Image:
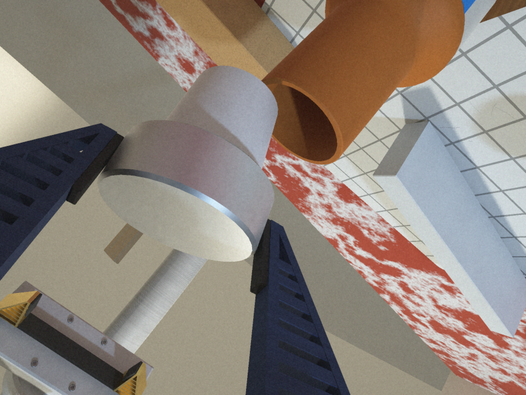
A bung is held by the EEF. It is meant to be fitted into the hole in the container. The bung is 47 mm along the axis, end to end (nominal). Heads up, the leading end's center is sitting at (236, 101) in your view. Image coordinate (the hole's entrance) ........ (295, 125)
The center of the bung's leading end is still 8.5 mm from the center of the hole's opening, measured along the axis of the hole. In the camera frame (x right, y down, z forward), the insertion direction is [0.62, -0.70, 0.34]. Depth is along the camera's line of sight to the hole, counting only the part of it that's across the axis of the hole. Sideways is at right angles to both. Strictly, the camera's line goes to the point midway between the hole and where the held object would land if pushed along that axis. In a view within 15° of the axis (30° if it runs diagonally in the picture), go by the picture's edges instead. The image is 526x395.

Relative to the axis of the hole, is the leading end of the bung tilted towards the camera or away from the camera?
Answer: Away

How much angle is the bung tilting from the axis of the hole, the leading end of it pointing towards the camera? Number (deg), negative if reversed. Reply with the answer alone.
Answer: -13

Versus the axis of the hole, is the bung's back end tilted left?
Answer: No

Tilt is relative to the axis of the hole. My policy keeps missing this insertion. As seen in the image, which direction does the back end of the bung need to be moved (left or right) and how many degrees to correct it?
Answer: Left, 16 degrees

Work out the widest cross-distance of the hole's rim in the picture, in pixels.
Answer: 98 px

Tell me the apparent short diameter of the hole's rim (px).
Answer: 52 px

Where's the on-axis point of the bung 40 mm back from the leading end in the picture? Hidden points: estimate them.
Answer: (186, 202)

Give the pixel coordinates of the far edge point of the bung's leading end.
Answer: (222, 123)

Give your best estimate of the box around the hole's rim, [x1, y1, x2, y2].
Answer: [257, 84, 337, 161]

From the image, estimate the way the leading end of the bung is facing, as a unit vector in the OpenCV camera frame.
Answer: [0.32, -0.82, 0.48]

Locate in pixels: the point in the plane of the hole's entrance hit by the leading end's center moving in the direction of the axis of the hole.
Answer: (252, 86)

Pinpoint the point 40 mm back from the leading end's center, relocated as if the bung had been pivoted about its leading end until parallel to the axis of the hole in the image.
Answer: (148, 186)
